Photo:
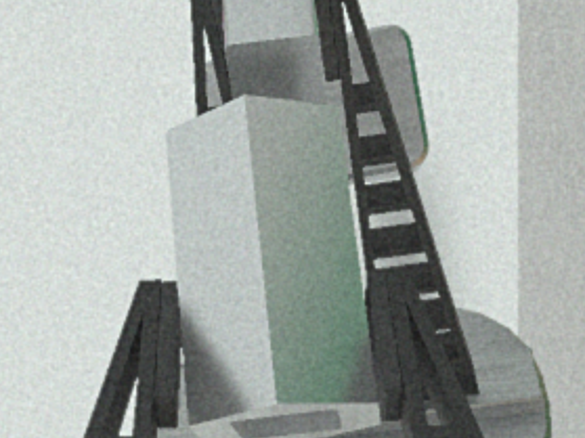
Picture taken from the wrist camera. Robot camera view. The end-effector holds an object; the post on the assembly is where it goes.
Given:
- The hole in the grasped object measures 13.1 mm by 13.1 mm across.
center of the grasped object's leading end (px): (257, 139)
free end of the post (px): (275, 76)
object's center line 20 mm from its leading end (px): (272, 277)
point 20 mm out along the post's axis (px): (284, 181)
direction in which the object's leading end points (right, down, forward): [-0.09, -0.95, 0.31]
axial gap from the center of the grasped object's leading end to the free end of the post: 0.7 cm

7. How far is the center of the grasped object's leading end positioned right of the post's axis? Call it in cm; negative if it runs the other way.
-0.3

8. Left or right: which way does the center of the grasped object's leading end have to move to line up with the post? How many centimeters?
0.3 cm right

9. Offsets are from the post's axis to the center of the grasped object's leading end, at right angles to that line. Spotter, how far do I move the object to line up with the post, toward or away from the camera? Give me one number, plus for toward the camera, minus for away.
+4 mm

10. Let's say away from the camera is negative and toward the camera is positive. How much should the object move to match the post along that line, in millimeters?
+4 mm

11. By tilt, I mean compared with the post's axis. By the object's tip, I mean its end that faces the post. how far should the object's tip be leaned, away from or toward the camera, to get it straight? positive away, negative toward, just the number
+20°

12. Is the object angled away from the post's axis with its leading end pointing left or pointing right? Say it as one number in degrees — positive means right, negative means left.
-2

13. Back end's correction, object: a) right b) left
b
